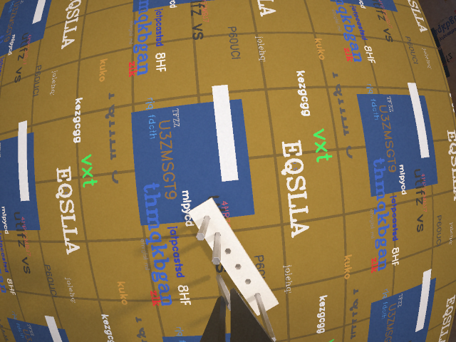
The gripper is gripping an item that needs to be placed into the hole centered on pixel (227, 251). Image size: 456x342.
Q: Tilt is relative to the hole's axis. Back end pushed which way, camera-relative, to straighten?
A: Away from the camera.
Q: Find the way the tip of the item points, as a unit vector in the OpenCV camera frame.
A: [-0.13, 0.18, 0.98]
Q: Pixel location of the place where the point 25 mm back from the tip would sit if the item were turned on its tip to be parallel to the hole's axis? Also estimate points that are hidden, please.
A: [218, 289]
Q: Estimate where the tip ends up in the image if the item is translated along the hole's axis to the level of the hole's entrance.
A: [218, 276]
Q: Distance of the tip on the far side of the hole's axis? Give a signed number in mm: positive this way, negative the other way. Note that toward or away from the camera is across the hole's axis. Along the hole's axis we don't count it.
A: 21
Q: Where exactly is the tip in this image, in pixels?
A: [218, 276]
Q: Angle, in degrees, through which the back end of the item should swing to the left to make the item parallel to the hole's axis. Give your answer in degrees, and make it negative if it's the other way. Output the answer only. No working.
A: 6
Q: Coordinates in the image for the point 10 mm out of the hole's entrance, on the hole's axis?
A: [228, 254]
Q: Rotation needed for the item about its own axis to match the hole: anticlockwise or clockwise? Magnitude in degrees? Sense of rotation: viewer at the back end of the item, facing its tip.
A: Can't tell exactly from this view: probably between 21 degrees clockwise and 20 degrees anticlockwise. I'd look again from closer, or from another side.
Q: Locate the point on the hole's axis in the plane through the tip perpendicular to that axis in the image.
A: [228, 252]
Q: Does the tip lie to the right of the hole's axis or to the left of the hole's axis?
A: left
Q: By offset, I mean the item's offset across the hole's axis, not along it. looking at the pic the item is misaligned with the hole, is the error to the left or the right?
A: to the left
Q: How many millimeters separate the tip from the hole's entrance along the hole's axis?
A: Hard to tell at this size: probably 0 to 15 mm. A closer look would settle it.
